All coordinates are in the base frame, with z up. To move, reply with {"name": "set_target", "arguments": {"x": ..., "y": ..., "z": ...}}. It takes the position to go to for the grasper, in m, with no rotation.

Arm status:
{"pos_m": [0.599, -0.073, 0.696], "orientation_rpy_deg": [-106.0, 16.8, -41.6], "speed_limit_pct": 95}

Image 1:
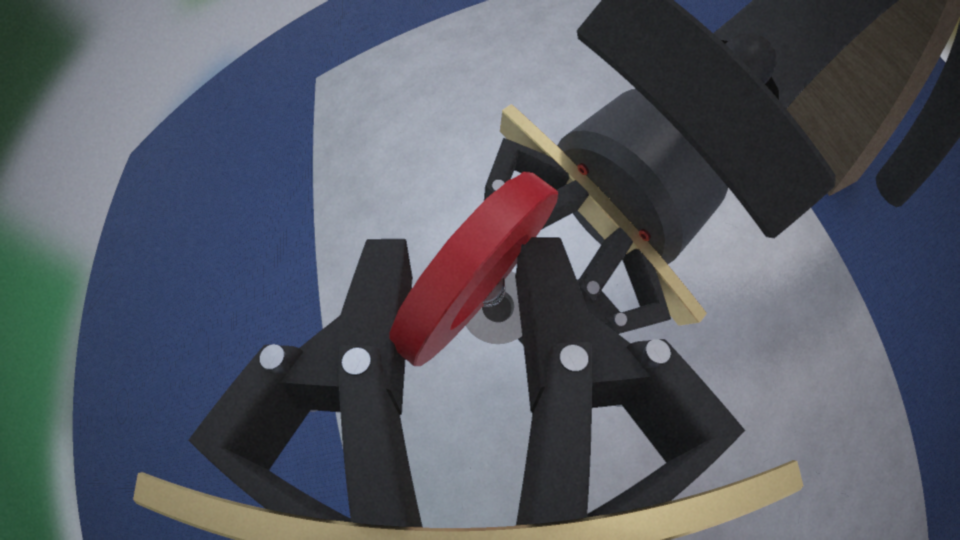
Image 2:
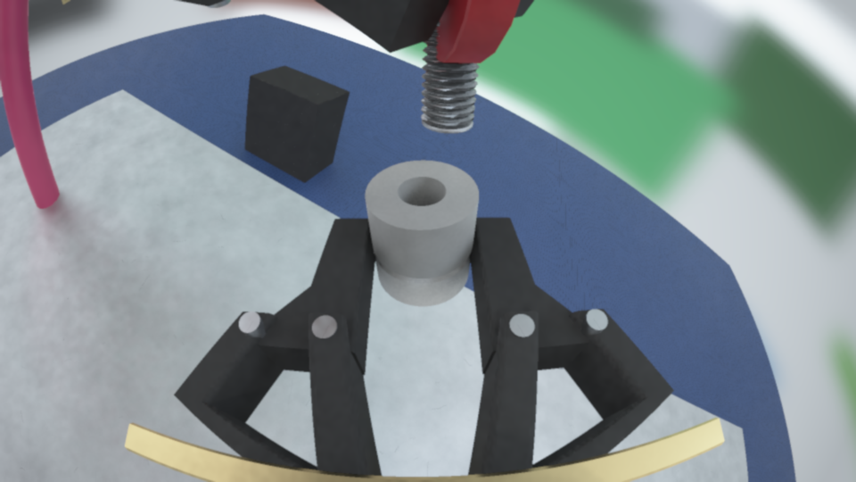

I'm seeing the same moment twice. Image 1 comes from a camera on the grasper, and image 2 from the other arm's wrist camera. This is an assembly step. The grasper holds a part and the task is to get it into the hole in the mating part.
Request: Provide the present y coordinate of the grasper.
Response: -0.073 m
